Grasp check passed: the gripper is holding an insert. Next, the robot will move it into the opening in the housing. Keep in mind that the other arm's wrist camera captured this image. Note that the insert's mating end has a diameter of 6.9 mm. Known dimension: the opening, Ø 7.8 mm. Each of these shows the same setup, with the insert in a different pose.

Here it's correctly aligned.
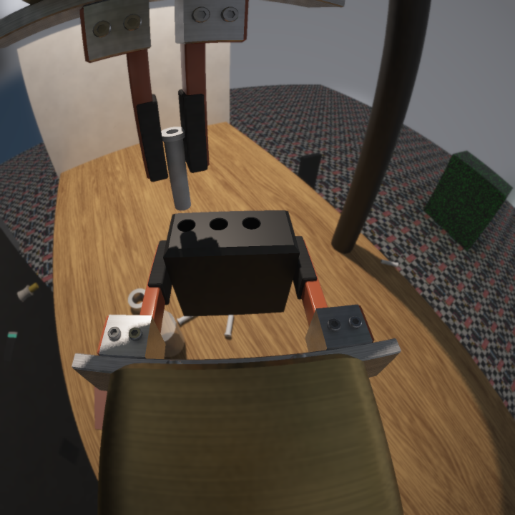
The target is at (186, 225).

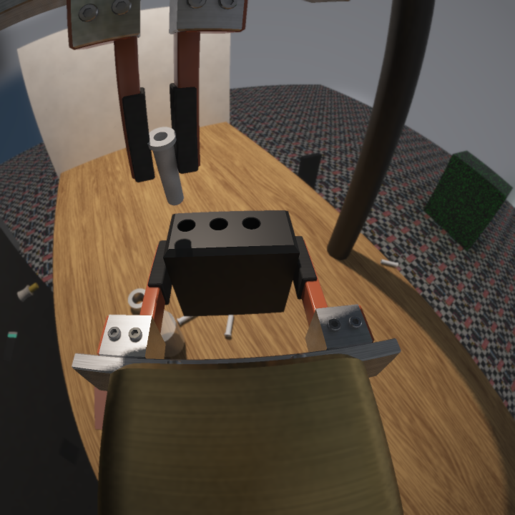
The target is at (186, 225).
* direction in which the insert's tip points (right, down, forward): [-0.11, 0.39, 0.91]

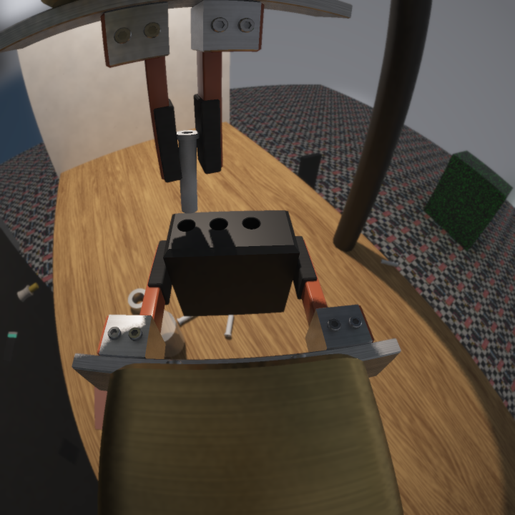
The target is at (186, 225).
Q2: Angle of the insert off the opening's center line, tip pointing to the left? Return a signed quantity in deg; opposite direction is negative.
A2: 5
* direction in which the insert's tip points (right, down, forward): [-0.09, 0.78, 0.62]

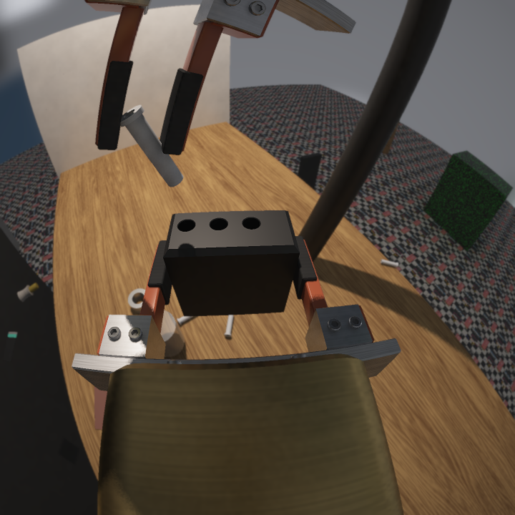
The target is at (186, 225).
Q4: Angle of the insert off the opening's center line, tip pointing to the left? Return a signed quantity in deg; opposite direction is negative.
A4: -22
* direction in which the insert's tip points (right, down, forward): [0.29, 0.50, 0.82]

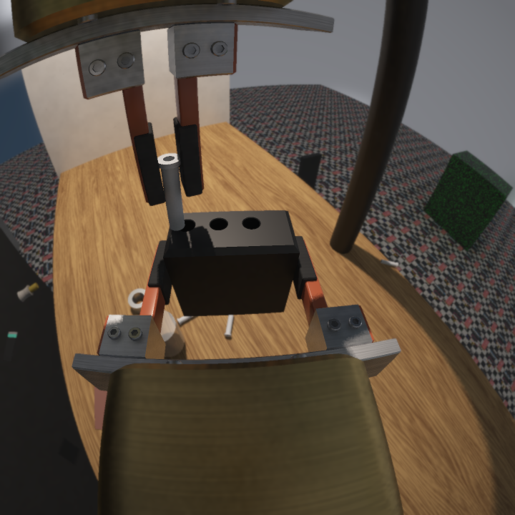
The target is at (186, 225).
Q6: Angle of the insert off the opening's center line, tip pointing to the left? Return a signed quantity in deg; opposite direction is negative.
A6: 3
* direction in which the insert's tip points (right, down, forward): [-0.10, 0.67, 0.74]

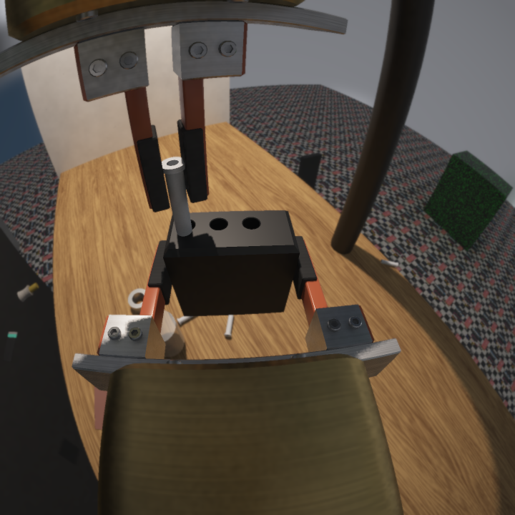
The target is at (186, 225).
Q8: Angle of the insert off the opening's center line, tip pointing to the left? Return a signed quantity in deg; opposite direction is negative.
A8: 0
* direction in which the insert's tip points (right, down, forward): [-0.05, 0.66, 0.75]

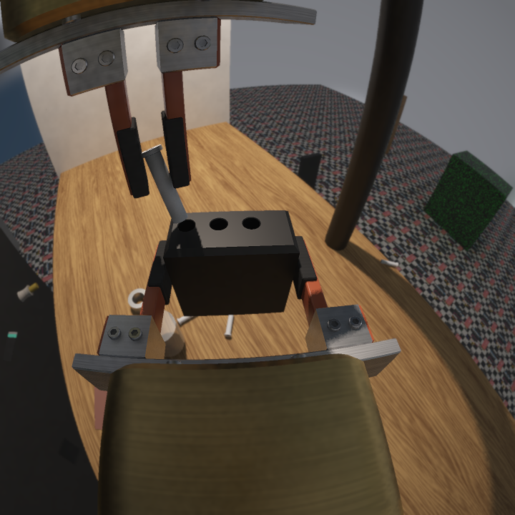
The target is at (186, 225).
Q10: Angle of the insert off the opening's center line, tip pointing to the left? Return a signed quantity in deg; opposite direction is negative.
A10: -13
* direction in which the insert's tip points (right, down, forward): [0.27, 0.79, 0.55]

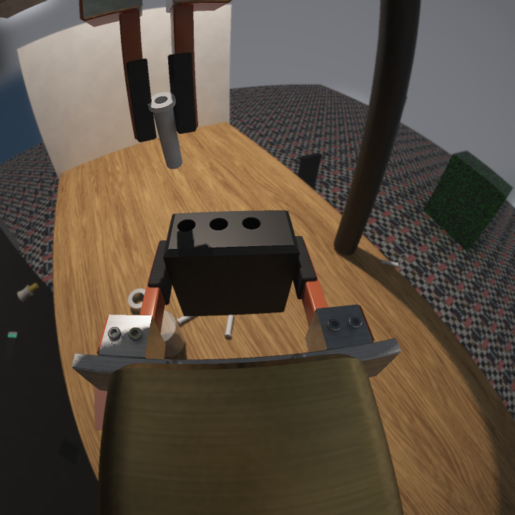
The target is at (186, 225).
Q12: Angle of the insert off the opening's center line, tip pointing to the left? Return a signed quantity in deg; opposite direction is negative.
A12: -3
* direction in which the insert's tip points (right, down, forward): [-0.11, 0.34, 0.93]
